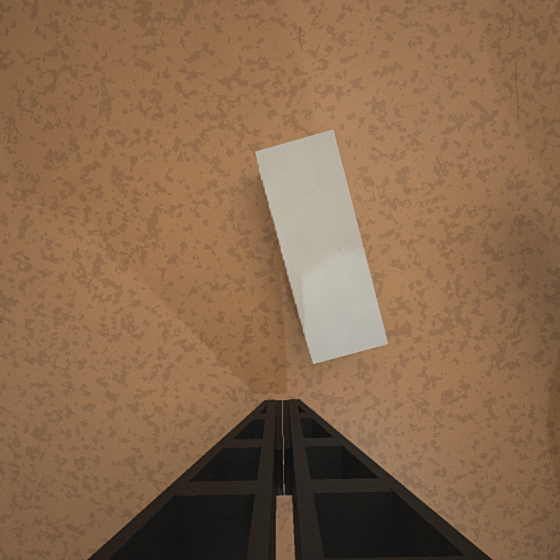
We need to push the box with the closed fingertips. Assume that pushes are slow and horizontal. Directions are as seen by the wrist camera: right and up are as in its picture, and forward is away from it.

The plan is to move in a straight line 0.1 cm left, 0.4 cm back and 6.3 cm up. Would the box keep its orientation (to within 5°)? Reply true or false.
true
